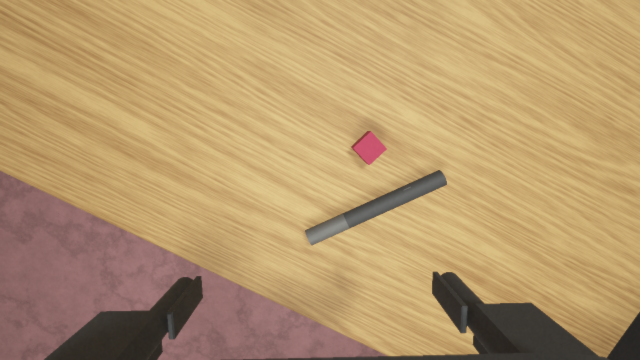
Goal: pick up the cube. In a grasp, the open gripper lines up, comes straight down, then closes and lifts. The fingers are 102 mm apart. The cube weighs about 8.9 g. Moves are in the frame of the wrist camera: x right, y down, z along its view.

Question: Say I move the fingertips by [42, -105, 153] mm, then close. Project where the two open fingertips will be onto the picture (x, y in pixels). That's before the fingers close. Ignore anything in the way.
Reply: [309, 117] and [419, 115]

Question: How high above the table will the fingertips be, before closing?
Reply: 6 mm

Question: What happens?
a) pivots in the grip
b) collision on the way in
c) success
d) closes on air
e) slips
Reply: d

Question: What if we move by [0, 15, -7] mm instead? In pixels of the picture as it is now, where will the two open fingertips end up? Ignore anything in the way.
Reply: [196, 328] and [437, 323]

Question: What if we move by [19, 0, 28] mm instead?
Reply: [258, 268] and [449, 265]
